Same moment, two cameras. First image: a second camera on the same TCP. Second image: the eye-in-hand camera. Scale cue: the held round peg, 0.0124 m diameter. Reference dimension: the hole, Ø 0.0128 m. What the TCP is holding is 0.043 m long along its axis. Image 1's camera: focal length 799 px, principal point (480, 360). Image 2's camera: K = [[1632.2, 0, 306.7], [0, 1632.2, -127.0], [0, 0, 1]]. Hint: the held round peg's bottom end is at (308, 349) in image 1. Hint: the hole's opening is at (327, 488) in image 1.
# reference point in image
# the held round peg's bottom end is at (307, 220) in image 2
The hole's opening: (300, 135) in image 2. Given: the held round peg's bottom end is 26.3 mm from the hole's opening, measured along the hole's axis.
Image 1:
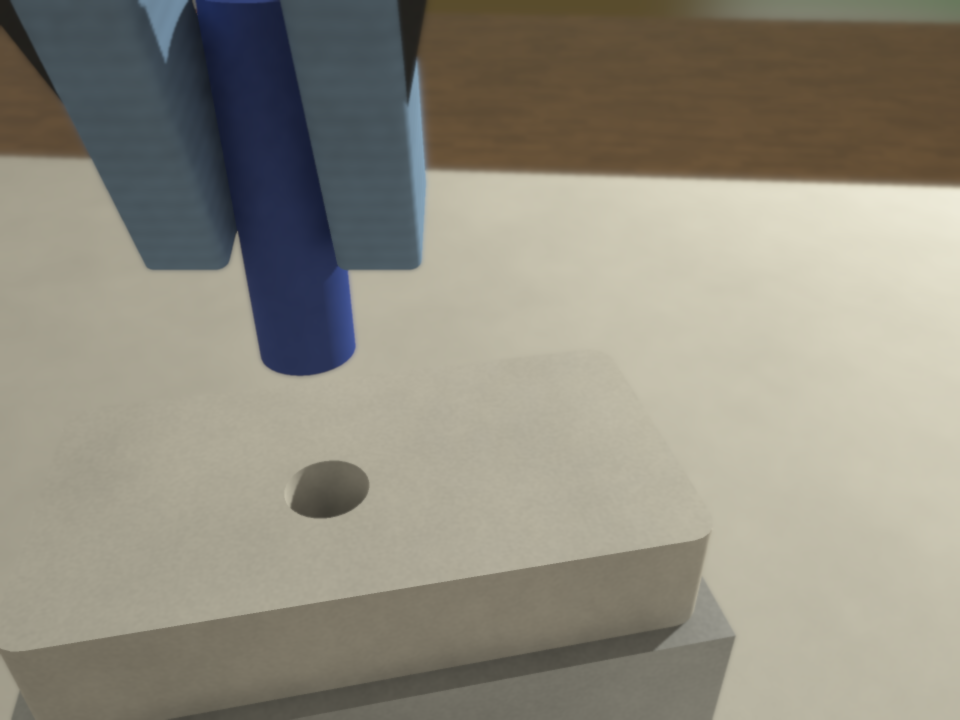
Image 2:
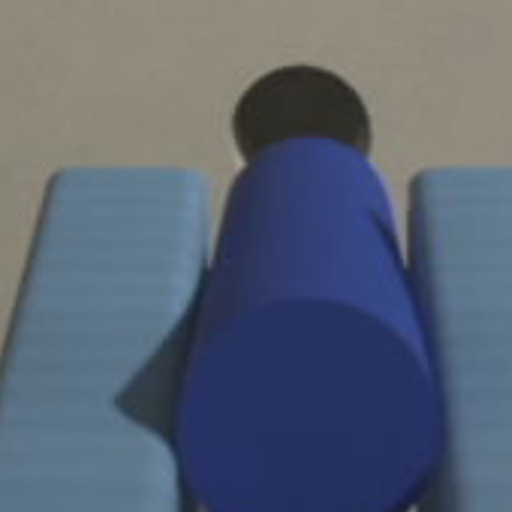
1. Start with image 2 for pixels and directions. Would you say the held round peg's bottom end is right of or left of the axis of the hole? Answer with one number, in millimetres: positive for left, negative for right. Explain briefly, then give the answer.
Tip at (307, 220), hole at (300, 135)
Gap along the axis ≈ 26.3 mm
Pushed straight in, it lands at (307, 154)
Its miss has a component of 6.7 px right
Scale that way ≈ 11.13 px/mm
Offset = 6.7 / 11.13 = 0.6 mm
=> -0.6
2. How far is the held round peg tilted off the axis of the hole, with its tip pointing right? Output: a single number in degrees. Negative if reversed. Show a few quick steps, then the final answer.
Tip at (307, 220)
30 mm back along its center line: (307, 343)
If it were straight, that would be at (307, 343)
The difference has a component of 0.0 px right
At about 18.06 px/mm, that's 0.0 / 18.06 = 0.0 mm
Its back end leans asin(0.0 / 30) = 0° that way
=> 0
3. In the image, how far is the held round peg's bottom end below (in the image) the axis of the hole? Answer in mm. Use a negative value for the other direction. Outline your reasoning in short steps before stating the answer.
Tip at (307, 220), hole at (300, 135)
Gap along the axis ≈ 26.3 mm
Pushed straight in, it lands at (307, 154)
Its miss has a component of 18.8 px down in the image
Scale that way ≈ 11.1 px/mm
Offset = 18.8 / 11.1 = 1.7 mm
=> +1.7
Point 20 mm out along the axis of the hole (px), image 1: (311, 381)
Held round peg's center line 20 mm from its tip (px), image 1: (288, 207)
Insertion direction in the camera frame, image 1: [0.00, 0.83, 0.56]
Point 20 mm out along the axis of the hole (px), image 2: (299, 180)
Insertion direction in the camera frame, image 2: [0.00, -0.01, 1.00]
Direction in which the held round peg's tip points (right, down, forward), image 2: [0.00, -0.01, 1.00]
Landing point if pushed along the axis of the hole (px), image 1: (329, 496)
